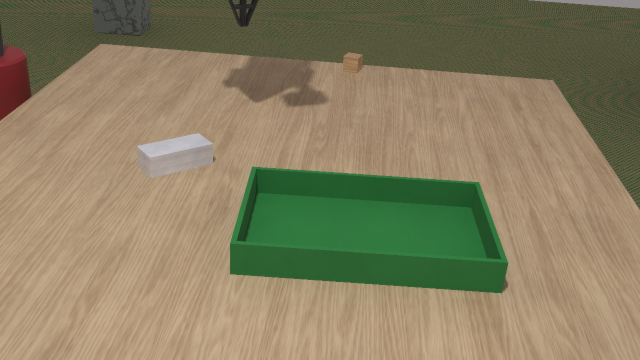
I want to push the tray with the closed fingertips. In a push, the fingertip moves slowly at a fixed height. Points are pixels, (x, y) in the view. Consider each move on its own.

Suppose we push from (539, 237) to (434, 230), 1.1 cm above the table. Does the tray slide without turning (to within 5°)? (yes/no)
yes

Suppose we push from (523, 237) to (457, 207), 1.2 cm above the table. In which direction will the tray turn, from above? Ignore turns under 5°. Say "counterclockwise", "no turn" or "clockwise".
counterclockwise

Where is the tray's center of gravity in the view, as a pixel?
(364, 230)

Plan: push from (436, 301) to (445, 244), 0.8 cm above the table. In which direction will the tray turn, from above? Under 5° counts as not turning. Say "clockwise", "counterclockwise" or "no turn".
counterclockwise

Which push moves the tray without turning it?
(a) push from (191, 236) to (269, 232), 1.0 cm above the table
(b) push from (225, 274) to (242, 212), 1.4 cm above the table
(a)

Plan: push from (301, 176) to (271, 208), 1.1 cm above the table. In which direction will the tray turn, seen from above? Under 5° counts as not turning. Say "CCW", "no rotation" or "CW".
CCW

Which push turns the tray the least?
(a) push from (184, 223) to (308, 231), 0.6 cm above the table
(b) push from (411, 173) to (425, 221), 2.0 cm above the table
(a)

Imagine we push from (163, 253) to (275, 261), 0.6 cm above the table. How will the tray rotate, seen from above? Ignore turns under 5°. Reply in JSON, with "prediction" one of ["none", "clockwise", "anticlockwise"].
{"prediction": "anticlockwise"}

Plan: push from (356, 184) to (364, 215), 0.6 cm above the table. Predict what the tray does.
It slides along with almost no turn.

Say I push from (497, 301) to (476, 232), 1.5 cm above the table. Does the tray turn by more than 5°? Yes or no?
Yes
